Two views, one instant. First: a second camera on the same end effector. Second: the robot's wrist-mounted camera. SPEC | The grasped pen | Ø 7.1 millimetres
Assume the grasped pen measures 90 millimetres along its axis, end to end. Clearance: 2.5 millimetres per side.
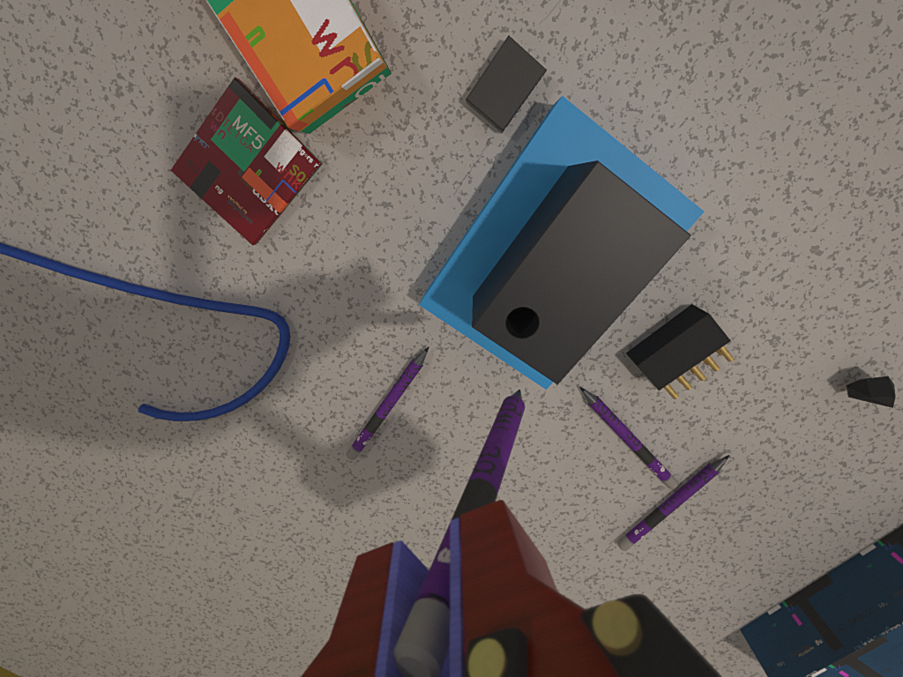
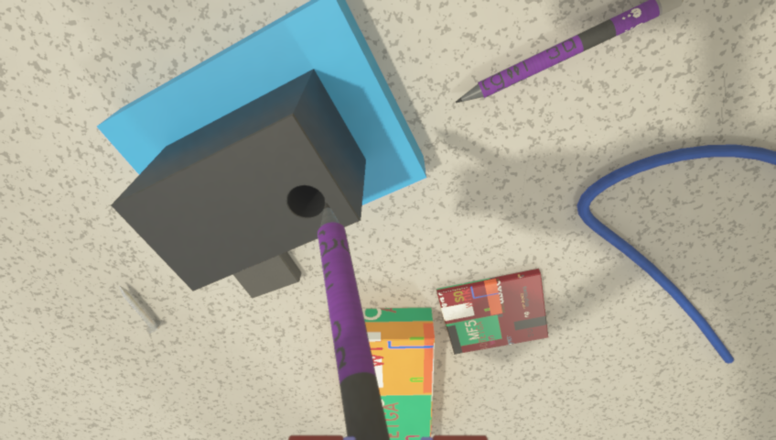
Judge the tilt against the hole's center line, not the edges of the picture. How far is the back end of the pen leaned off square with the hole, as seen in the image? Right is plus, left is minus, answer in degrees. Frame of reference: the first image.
-14°
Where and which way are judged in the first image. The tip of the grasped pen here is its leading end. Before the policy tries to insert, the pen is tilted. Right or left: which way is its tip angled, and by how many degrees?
Right, 14 degrees
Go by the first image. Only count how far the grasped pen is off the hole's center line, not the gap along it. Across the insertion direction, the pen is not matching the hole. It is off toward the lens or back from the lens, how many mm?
Back from the lens, 14.8 mm.
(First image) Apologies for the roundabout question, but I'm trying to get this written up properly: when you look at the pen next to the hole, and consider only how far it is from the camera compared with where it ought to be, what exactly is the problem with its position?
It's too far from the camera
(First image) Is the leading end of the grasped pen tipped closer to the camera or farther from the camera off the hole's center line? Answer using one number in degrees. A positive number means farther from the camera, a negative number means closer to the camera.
6
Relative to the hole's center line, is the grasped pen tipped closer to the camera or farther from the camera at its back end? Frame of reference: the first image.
Closer
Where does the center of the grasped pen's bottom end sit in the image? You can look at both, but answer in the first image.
(519, 390)
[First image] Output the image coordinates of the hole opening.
(522, 323)
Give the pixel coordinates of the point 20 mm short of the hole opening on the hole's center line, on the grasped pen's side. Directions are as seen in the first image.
(528, 342)
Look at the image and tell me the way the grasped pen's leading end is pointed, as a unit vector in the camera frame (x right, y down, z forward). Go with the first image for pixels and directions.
[0.31, -0.31, 0.90]
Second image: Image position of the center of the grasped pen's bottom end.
(326, 203)
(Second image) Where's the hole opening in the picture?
(306, 202)
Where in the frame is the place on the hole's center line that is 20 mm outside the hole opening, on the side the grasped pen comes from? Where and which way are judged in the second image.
(295, 238)
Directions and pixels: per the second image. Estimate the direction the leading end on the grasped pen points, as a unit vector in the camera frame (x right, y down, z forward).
[-0.21, -0.65, 0.73]
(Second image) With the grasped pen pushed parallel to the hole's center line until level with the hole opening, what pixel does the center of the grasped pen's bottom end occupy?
(334, 165)
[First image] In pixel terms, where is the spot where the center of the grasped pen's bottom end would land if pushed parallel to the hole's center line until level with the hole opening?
(513, 362)
